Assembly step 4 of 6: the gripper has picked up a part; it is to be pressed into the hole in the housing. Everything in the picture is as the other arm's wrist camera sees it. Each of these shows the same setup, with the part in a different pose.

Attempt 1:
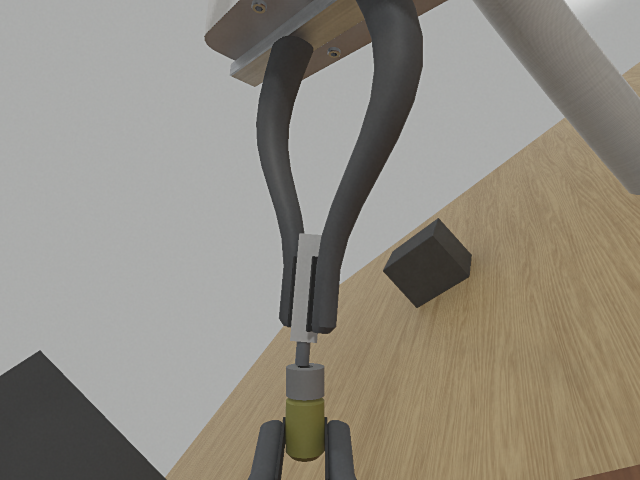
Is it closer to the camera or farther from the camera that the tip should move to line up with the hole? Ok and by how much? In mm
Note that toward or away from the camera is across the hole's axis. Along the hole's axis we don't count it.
closer, 1 mm
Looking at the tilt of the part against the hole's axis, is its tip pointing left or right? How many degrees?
left, 4.6°
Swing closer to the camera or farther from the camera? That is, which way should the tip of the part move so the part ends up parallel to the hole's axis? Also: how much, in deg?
closer, 0.5°
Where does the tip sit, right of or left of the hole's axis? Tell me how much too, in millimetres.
left, 1 mm
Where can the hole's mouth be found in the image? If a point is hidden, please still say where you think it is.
x=305, y=366
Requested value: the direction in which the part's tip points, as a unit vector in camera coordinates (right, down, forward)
[-0.08, 0.99, -0.12]

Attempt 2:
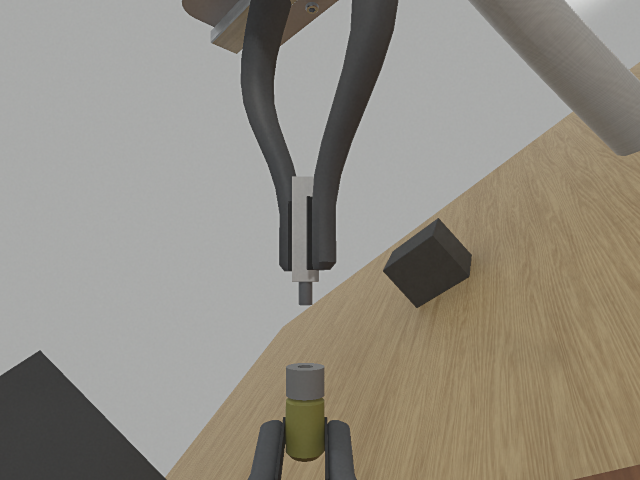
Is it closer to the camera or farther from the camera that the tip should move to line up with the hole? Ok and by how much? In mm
0 mm
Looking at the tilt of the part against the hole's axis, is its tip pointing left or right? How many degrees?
right, 0.3°
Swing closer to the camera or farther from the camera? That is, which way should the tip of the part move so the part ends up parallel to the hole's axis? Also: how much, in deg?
closer, 0.3°
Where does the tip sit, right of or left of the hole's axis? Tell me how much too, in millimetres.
0 mm
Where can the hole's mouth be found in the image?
x=305, y=366
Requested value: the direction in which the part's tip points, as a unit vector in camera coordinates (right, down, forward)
[0.00, 0.99, -0.12]

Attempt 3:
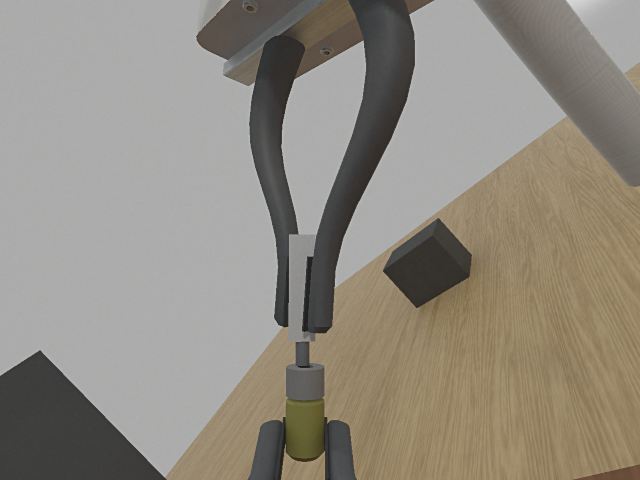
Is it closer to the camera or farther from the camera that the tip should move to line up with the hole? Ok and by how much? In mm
closer, 1 mm
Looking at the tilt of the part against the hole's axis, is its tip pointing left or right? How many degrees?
right, 0.2°
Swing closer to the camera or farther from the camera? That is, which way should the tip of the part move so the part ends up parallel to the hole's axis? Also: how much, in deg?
farther, 2.8°
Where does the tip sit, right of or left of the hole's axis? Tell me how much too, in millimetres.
left, 1 mm
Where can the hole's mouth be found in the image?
x=305, y=366
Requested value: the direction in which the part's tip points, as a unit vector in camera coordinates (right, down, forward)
[0.01, 0.99, -0.17]

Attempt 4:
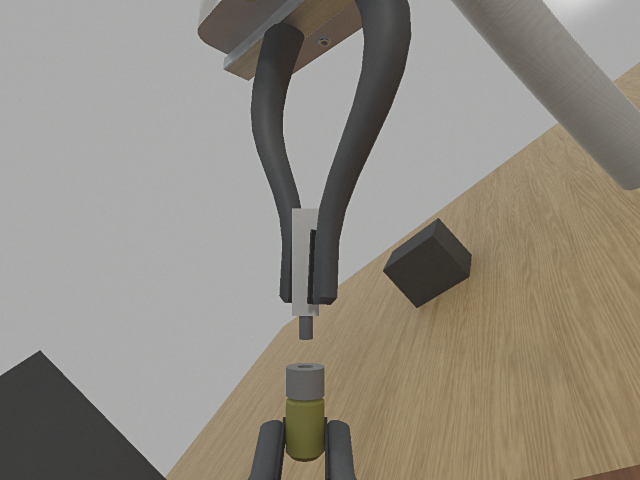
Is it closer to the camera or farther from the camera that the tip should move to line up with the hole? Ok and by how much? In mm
0 mm
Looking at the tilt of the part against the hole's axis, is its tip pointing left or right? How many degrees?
right, 0.5°
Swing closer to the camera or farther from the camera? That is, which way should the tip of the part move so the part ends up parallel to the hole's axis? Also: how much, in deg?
closer, 0.1°
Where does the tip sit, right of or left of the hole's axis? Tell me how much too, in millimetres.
0 mm
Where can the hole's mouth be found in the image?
x=305, y=366
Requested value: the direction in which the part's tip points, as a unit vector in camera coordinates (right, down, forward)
[0.01, 0.99, -0.12]

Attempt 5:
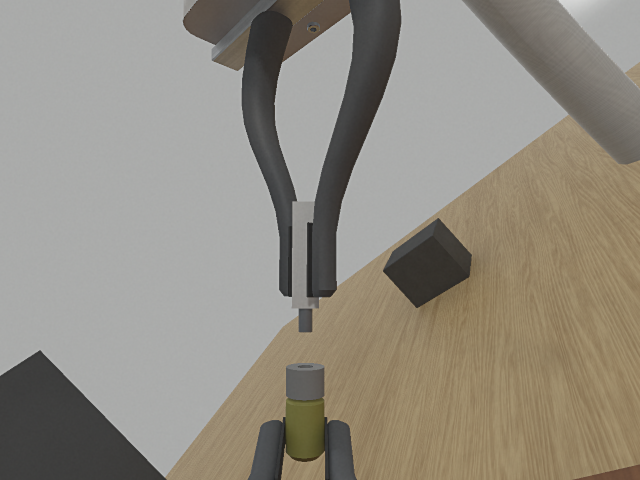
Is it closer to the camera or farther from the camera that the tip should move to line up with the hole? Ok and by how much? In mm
0 mm
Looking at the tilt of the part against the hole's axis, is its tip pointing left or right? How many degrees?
0.0°
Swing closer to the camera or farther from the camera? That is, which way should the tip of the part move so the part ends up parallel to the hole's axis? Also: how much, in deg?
0.0°
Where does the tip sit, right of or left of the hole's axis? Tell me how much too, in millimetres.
0 mm
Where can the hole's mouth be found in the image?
x=305, y=366
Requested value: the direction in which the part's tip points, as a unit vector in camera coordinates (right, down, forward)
[0.00, 0.99, -0.12]

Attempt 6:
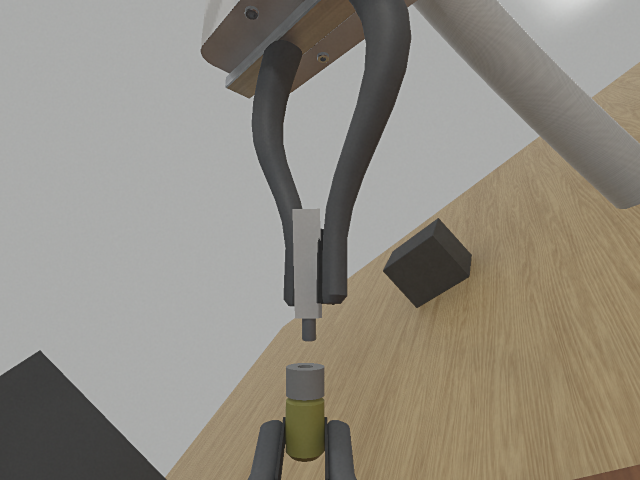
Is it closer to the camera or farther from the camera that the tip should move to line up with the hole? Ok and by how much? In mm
closer, 1 mm
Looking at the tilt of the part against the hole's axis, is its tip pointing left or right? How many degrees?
right, 1.4°
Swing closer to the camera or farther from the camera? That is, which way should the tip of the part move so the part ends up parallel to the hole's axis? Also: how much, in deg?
closer, 8.4°
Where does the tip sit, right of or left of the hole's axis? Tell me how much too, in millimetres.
right, 1 mm
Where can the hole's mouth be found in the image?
x=305, y=366
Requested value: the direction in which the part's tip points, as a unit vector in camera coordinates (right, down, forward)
[0.02, 1.00, 0.03]
